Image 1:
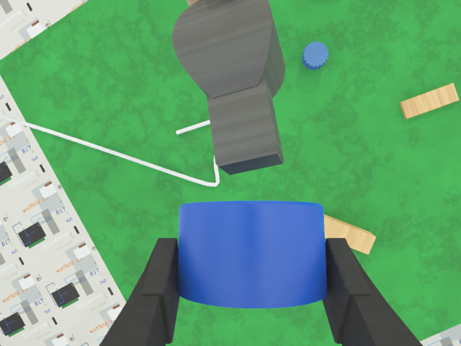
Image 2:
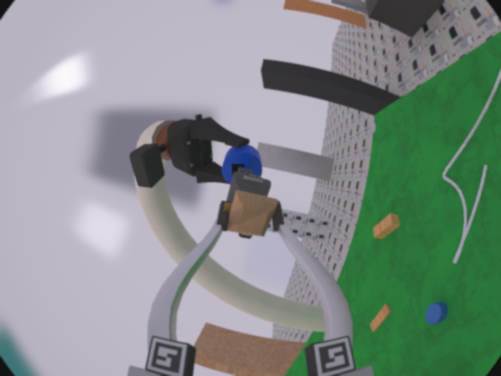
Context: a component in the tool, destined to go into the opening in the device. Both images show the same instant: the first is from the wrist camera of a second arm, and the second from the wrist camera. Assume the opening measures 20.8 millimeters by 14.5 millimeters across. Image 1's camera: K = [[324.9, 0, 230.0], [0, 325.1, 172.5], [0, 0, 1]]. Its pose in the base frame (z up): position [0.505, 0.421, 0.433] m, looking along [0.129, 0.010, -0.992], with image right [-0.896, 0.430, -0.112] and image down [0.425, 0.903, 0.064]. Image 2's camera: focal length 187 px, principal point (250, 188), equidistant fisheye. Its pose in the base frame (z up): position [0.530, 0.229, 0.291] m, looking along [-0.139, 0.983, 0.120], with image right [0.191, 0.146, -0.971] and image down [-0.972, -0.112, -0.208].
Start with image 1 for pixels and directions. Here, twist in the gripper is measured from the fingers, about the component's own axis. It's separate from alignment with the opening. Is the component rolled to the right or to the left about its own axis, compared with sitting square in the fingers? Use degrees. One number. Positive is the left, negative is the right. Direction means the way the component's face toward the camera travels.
+16
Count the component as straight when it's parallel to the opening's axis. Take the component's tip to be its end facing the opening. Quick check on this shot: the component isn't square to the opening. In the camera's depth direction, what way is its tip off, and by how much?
Toward the camera, 6°
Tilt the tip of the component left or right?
Left
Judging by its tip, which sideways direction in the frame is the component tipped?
Right
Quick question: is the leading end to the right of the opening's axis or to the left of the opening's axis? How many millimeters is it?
Left, 1.5 mm
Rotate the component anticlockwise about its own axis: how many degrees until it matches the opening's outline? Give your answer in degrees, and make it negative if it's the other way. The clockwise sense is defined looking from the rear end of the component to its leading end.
+17
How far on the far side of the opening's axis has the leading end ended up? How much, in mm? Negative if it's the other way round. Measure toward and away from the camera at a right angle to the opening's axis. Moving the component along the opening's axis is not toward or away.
+5.5
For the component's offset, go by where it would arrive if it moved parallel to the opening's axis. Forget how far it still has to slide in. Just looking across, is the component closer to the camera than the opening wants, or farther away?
farther away
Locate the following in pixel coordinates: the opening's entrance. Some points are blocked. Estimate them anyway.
(256, 204)
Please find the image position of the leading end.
(251, 165)
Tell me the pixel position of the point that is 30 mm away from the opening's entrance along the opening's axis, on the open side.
(255, 111)
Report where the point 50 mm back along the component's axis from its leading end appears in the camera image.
(231, 38)
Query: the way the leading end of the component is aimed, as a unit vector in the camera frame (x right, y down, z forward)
[0.14, 0.96, -0.26]
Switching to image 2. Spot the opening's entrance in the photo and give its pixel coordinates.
(238, 172)
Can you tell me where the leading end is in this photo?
(242, 177)
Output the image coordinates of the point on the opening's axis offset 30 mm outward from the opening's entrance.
(236, 186)
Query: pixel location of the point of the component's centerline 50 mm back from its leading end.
(247, 199)
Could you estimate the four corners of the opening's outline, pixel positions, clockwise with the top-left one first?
(231, 163), (244, 163), (244, 180), (232, 180)
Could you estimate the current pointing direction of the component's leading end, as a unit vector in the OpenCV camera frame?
[-0.12, -0.41, 0.91]
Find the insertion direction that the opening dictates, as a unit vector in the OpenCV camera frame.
[0.00, -0.53, 0.85]
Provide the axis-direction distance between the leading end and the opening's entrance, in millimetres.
13.4 mm
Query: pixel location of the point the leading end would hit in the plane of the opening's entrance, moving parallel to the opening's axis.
(243, 171)
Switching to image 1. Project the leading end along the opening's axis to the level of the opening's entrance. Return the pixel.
(251, 205)
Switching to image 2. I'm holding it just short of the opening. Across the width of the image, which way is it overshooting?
To the right.
